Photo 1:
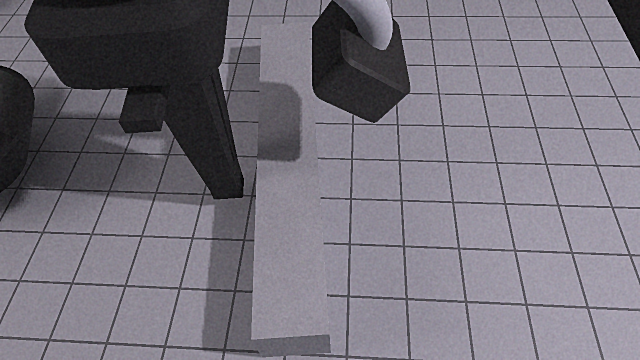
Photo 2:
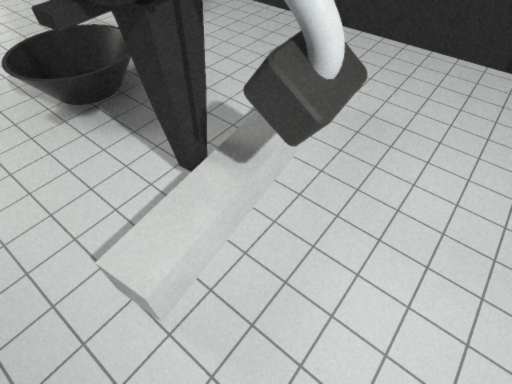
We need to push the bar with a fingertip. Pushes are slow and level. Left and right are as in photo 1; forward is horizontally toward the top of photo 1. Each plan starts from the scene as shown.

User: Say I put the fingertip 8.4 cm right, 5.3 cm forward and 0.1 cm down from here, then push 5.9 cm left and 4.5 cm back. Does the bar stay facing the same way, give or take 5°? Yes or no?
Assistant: Yes

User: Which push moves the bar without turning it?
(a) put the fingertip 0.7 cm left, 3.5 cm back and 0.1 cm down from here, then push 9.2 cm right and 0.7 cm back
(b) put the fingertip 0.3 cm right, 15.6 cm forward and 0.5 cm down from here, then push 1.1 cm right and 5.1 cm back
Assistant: (b)

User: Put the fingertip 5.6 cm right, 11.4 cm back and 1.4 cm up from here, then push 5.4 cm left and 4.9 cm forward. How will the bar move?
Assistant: It slides, and turns clockwise by about 15° (seen from above).

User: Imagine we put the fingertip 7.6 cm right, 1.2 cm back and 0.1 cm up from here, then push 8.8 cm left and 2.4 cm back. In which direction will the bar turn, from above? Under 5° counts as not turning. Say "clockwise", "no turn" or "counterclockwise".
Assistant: clockwise

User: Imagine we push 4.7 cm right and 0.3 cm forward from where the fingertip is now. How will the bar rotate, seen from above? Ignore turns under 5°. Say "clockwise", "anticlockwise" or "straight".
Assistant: anticlockwise

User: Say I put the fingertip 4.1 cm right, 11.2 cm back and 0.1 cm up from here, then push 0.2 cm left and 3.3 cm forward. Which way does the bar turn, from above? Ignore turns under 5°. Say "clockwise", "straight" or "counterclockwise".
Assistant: straight

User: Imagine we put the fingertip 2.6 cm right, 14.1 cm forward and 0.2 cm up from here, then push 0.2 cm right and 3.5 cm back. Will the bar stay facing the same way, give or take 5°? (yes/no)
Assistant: yes

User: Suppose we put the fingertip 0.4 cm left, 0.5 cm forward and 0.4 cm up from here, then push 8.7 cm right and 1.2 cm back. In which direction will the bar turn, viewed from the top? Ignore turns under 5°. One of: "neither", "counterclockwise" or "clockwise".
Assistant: counterclockwise

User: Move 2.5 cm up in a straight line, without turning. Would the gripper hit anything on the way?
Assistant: No

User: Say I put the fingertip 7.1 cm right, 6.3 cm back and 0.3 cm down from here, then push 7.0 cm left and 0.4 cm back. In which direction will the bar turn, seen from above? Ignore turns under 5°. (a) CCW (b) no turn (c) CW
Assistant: c

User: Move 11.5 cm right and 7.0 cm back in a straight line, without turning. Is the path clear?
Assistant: No

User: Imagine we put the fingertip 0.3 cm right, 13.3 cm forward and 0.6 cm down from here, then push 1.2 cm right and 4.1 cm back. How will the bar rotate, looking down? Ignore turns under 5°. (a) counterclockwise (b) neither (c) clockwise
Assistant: b

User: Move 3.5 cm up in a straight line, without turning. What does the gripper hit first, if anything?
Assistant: Nothing
